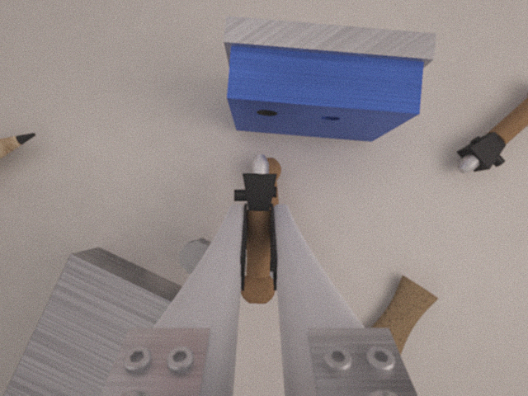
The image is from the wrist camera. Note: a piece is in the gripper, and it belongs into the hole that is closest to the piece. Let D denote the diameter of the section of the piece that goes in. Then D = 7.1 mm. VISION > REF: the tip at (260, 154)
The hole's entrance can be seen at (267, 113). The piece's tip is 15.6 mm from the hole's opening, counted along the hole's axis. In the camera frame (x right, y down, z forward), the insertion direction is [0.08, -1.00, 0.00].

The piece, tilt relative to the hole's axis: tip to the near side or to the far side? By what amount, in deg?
near side, 6°

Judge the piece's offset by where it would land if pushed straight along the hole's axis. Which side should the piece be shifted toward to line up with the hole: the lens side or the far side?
the lens side

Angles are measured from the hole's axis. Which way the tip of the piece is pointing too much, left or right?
It points too much to the left.

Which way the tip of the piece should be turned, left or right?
It should be turned to the right.

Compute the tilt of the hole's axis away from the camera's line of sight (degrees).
74°

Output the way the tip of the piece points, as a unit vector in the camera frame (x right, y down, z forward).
[0.02, -0.99, -0.10]

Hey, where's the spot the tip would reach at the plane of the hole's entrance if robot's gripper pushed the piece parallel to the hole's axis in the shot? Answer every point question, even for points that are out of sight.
(263, 115)

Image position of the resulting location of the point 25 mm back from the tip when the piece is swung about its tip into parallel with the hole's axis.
(254, 218)
